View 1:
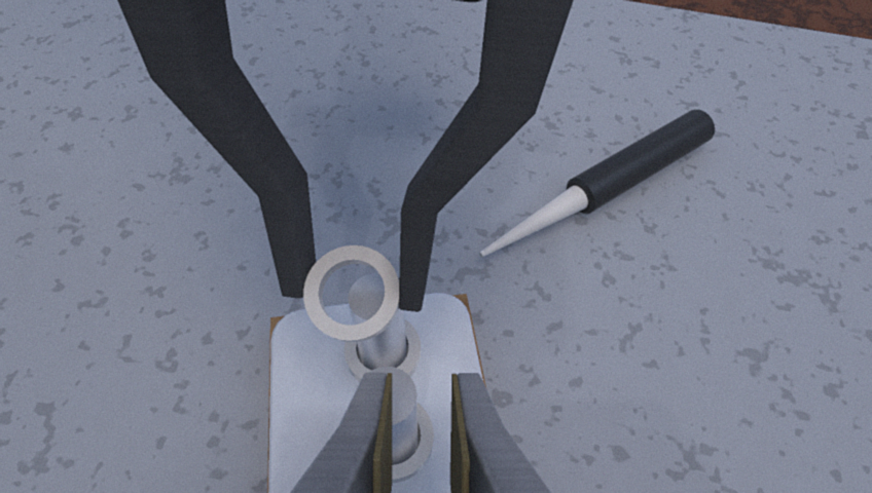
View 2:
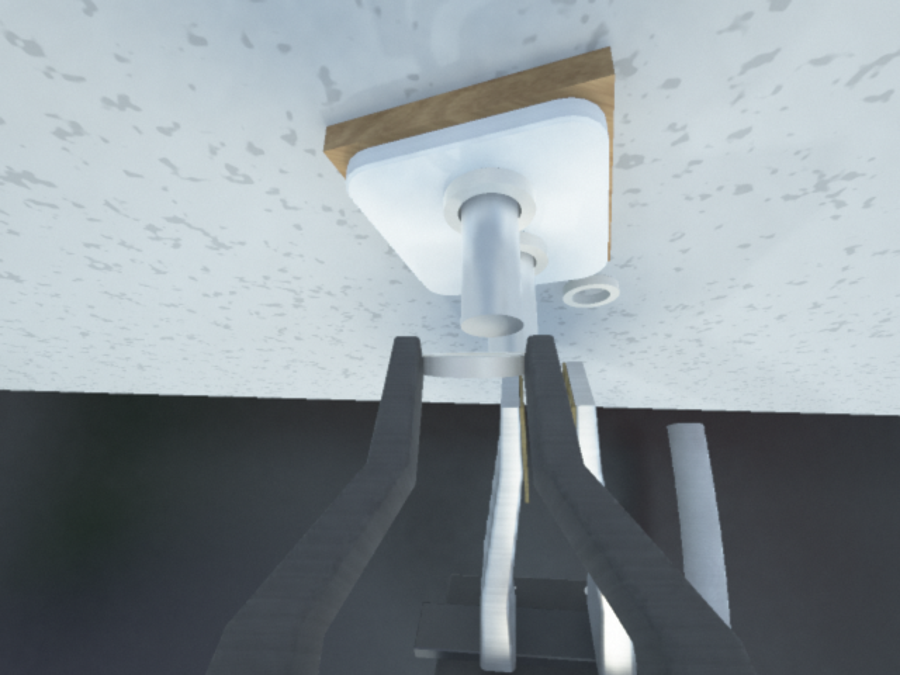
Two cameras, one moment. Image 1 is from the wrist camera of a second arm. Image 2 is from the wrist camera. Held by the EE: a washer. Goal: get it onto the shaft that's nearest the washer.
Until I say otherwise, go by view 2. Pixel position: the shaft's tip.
[492, 326]
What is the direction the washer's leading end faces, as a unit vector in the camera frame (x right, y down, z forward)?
[-0.01, -1.00, 0.00]
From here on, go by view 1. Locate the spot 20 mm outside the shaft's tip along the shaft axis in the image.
[369, 249]
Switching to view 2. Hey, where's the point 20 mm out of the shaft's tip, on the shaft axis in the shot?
[494, 419]
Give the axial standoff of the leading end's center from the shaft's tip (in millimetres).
5.1 mm
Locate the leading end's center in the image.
[473, 353]
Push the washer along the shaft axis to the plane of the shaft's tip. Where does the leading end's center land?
[473, 331]
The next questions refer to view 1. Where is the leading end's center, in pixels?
[354, 295]
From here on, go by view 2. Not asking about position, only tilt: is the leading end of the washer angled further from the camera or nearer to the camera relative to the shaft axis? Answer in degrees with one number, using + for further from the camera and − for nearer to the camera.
-20
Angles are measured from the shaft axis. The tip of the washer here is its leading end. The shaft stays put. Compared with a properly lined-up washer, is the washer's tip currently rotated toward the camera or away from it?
The tip is rotated 20° toward the camera.
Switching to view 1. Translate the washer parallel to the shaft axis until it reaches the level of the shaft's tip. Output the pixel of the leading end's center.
[356, 305]
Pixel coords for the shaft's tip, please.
[375, 296]
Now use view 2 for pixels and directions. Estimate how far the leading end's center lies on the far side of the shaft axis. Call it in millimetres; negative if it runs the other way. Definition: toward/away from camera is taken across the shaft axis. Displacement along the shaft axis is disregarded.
3.1
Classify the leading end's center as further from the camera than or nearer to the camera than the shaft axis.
Further
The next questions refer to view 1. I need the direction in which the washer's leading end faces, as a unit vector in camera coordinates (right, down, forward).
[0.02, 0.26, 0.97]
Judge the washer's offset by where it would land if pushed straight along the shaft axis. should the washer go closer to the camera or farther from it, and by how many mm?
farther from the camera, 1.7 mm
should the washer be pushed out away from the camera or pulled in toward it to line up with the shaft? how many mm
pushed out away from the camera, 1.7 mm
